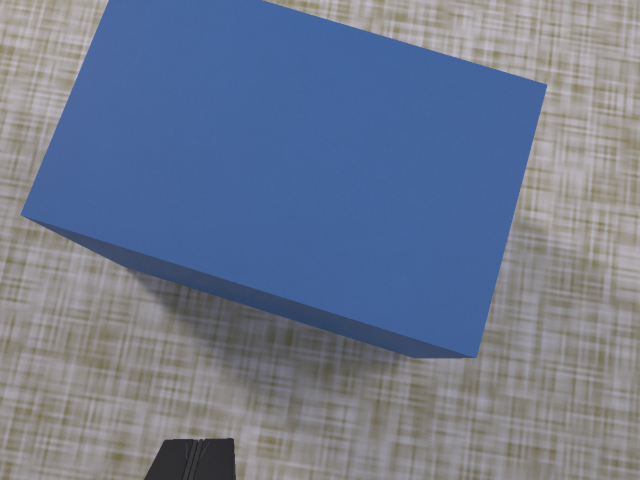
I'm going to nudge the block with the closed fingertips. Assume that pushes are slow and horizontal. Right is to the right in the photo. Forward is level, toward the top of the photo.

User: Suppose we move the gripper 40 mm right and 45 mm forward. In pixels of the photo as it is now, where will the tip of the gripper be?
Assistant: (362, 283)

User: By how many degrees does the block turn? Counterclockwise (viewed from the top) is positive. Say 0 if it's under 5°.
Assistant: 20
